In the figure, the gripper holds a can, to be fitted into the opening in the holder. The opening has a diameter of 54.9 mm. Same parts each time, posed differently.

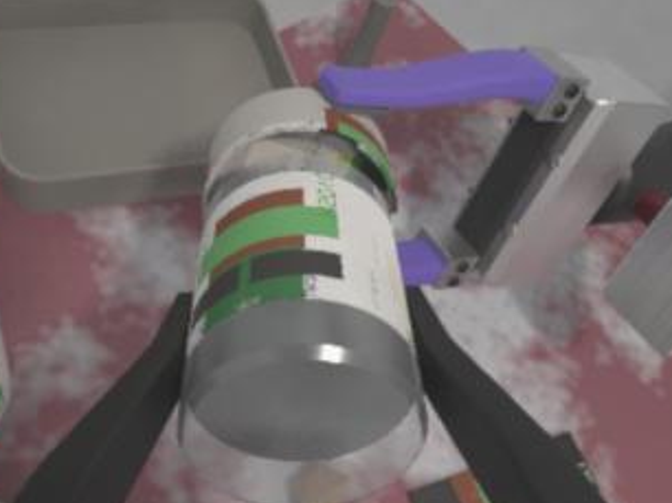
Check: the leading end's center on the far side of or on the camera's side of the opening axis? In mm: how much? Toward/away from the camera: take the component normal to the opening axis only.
camera's side, 2 mm

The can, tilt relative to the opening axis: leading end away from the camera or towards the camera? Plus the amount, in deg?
0.0°
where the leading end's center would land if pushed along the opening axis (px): (297, 206)
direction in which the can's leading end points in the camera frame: [-0.04, -0.62, 0.78]

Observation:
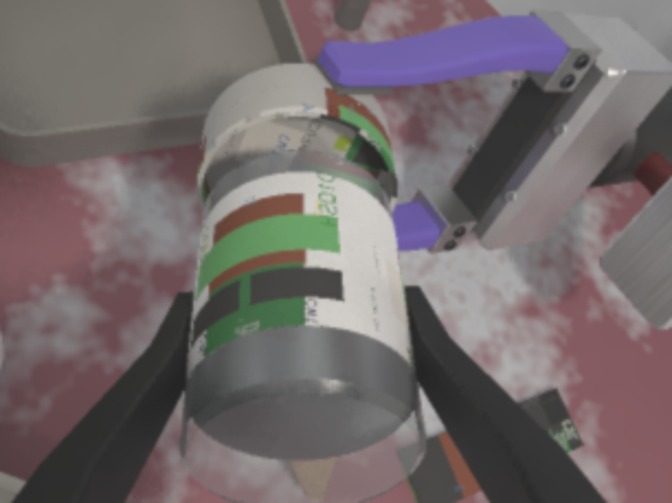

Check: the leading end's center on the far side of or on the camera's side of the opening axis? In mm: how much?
0 mm

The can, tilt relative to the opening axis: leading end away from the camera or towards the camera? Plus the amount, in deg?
0.0°
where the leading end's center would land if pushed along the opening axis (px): (297, 195)
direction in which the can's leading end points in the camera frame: [-0.04, -0.71, 0.70]

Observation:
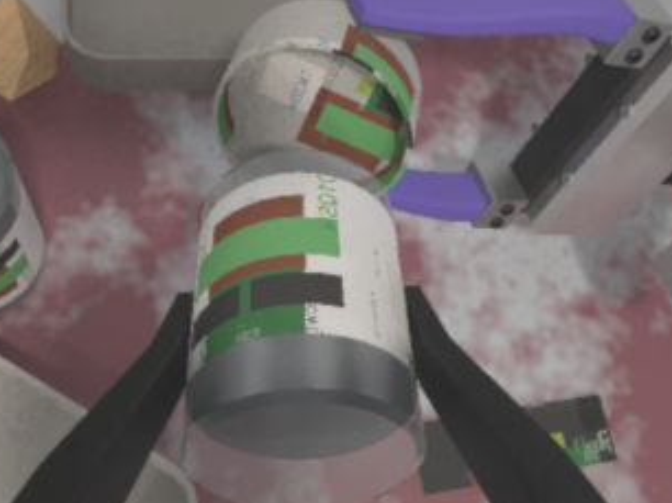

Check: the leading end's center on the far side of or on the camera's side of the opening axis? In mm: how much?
far side, 13 mm
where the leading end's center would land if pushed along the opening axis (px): (312, 170)
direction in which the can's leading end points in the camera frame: [-0.04, -0.74, 0.67]

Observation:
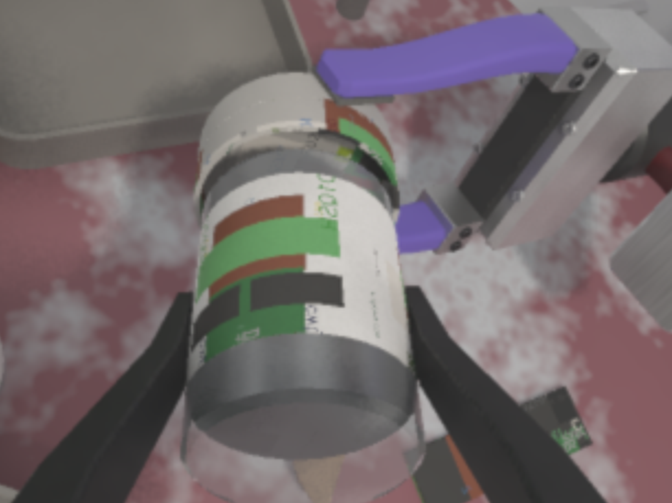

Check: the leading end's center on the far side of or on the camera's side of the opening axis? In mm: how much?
0 mm

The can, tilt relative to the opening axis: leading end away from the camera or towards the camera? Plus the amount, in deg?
0.0°
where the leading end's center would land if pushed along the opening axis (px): (297, 209)
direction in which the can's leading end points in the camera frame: [-0.04, -0.74, 0.67]

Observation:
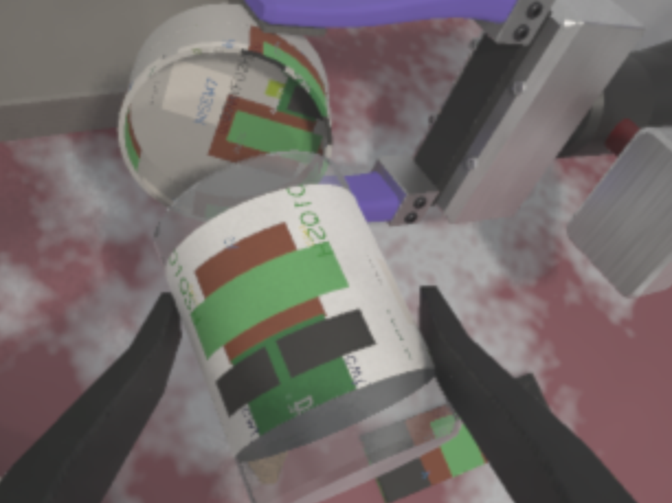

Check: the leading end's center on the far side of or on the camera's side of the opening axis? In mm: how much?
far side, 7 mm

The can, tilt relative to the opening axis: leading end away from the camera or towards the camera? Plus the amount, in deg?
towards, 22.5°
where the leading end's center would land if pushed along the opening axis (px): (249, 166)
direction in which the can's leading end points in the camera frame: [-0.39, -0.86, 0.33]

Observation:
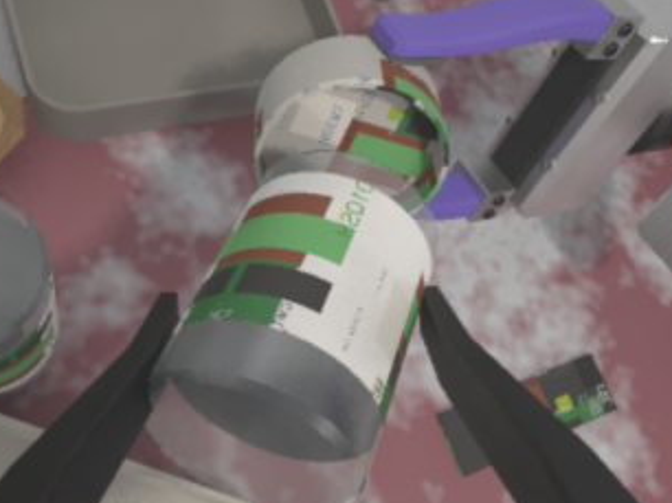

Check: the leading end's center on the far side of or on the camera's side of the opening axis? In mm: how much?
far side, 1 mm

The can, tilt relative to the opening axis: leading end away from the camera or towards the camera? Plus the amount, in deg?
away, 2.5°
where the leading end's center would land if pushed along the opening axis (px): (342, 168)
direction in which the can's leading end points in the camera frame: [0.31, -0.70, 0.65]

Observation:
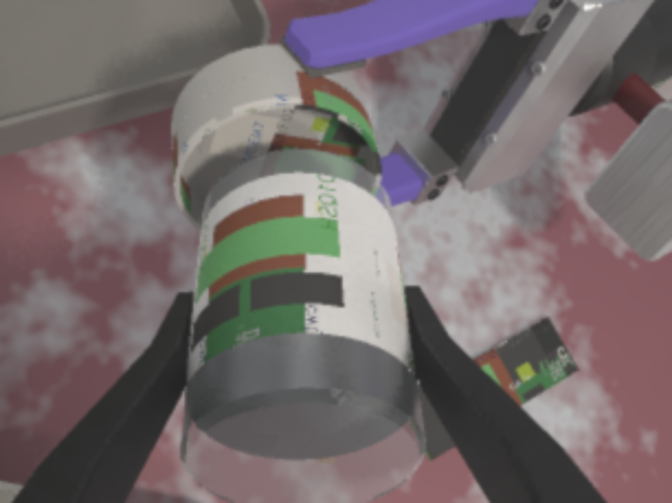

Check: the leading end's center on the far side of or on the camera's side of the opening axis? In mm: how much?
far side, 6 mm

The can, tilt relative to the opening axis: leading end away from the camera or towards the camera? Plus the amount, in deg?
away, 5.3°
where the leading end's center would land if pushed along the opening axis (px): (294, 196)
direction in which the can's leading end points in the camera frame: [-0.04, -0.74, 0.67]

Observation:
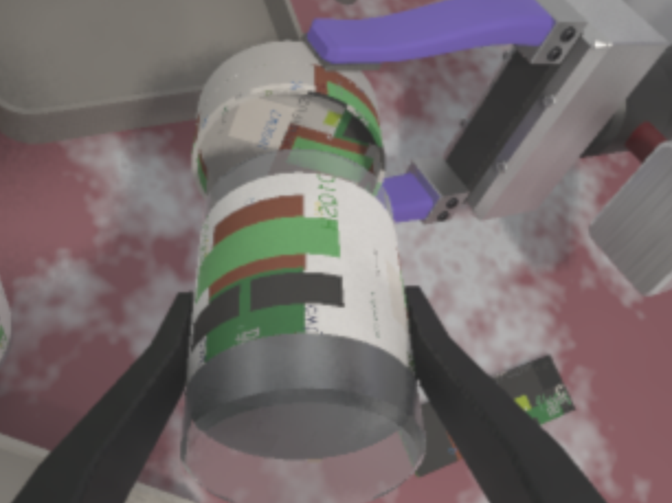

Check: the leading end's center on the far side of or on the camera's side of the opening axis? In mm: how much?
camera's side, 2 mm

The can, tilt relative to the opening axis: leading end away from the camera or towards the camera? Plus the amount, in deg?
0.0°
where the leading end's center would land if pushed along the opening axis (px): (296, 165)
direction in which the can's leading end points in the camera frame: [-0.04, -0.74, 0.67]
